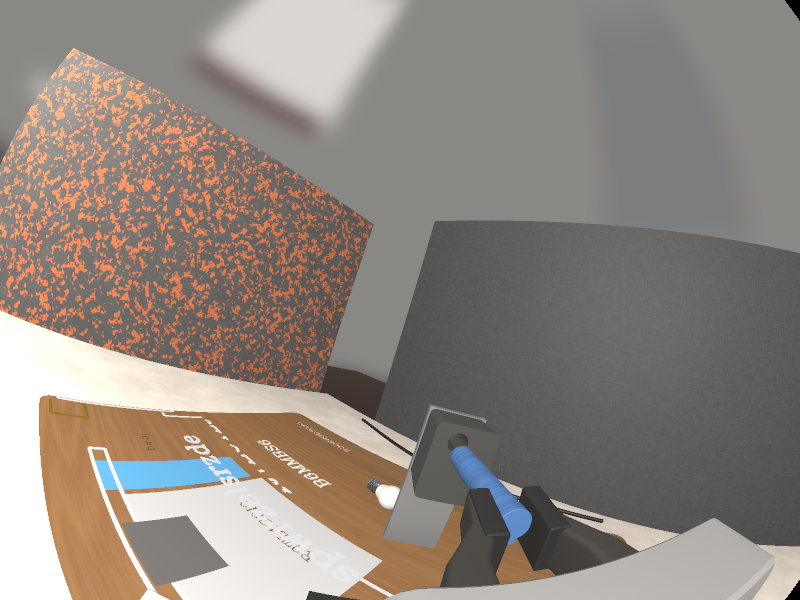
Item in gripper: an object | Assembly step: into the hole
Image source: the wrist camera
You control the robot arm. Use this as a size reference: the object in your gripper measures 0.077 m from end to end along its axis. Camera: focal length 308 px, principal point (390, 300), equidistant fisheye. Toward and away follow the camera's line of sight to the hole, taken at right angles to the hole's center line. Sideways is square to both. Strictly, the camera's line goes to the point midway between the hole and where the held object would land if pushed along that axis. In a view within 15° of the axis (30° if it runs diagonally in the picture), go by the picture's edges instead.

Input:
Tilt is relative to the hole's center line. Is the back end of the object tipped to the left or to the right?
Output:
right
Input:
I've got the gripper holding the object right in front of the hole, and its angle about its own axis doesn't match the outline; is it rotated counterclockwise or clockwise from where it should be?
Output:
It's rotated 11° counterclockwise from where it should be.
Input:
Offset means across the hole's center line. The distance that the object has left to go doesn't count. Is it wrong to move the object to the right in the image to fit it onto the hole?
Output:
No
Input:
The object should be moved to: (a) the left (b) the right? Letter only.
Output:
b
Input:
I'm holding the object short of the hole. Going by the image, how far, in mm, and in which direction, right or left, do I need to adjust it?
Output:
2.5 mm, right
